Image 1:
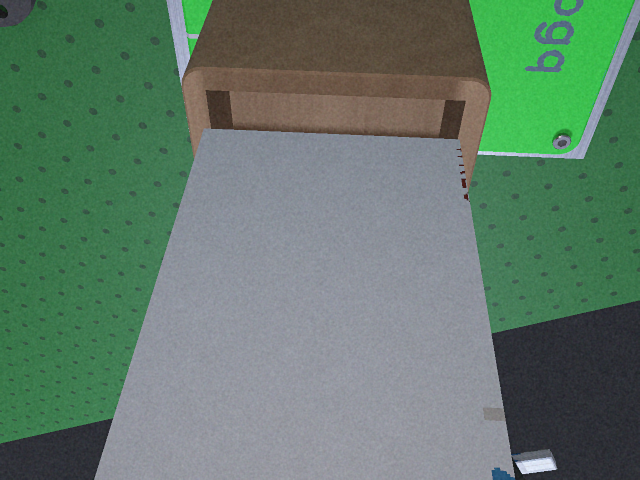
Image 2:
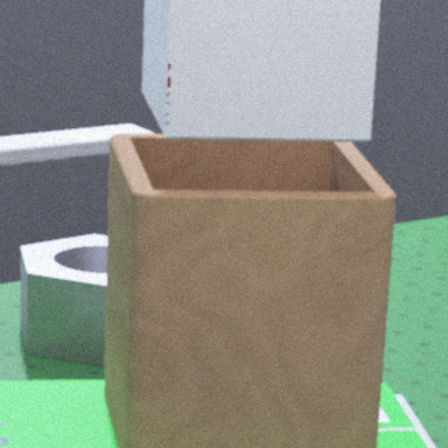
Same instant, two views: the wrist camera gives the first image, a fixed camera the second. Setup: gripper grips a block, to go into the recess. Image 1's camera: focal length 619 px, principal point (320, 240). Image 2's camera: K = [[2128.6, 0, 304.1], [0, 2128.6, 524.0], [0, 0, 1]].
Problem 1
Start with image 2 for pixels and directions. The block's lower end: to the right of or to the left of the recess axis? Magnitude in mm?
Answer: 0 mm
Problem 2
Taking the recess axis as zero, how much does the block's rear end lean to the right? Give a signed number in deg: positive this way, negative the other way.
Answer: 0
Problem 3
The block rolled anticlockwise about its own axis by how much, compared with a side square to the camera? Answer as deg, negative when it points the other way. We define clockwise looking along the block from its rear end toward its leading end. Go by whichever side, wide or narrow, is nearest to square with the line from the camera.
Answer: +10
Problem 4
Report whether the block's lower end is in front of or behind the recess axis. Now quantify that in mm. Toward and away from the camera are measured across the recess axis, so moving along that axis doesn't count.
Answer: In front, 1 mm
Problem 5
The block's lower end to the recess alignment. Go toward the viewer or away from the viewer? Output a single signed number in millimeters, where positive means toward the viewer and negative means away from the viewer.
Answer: -1
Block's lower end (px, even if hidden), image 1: (328, 222)
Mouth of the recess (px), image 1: (331, 192)
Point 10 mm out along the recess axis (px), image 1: (329, 232)
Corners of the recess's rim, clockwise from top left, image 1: (205, 90), (465, 100), (429, 272), (229, 262)
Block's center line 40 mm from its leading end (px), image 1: (313, 447)
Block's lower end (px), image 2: (252, 118)
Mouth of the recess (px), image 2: (247, 163)
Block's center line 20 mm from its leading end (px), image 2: (257, 10)
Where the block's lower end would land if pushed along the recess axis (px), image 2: (250, 165)
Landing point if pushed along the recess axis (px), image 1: (330, 186)
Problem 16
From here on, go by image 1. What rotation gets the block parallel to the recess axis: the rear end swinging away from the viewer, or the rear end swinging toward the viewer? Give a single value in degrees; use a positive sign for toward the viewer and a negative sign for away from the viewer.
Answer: 0
